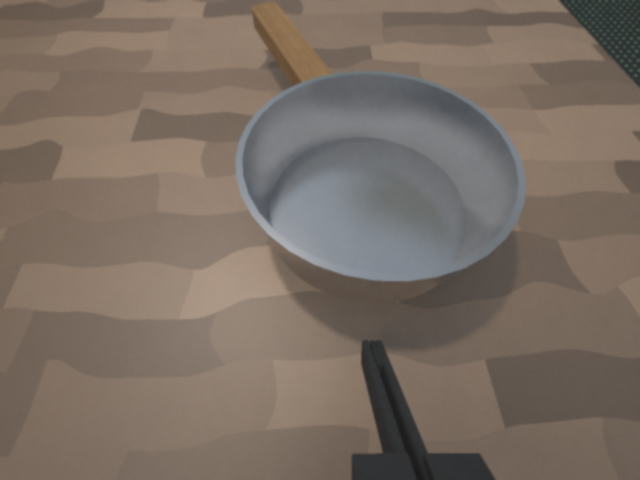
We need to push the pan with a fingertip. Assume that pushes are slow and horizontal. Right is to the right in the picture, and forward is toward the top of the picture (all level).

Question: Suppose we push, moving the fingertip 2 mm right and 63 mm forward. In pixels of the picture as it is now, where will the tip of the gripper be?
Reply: (365, 234)

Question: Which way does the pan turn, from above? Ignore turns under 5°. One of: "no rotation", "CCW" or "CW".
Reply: no rotation

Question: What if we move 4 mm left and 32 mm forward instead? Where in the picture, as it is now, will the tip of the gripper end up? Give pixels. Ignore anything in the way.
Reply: (357, 287)
